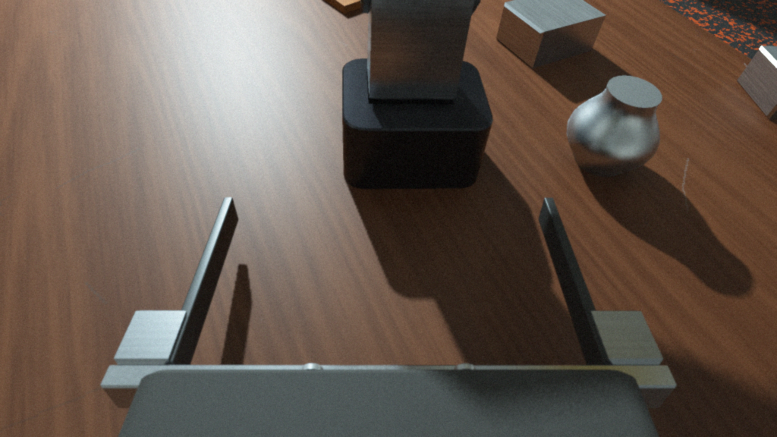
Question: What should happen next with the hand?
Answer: It's lined up and straight, so push it straight in.
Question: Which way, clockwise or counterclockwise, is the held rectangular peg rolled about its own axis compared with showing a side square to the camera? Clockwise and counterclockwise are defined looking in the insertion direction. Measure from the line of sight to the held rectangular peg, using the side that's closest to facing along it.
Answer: Counterclockwise
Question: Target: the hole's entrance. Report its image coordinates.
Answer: [409, 87]
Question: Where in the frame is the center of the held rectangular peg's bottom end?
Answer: [409, 84]
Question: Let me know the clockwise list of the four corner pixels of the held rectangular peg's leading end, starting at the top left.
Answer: [370, 70], [444, 71], [451, 99], [372, 98]
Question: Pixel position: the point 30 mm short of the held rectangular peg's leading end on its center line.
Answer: [417, 7]
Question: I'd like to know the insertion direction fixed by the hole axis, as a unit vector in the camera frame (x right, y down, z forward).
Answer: [-0.06, 0.64, 0.77]
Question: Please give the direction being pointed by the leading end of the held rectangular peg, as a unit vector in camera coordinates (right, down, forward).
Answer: [-0.05, 0.64, 0.77]
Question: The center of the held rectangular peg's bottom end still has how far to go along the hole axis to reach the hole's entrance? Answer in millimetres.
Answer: 1.3 mm
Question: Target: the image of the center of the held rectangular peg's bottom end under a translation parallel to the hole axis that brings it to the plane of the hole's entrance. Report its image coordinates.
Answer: [409, 87]
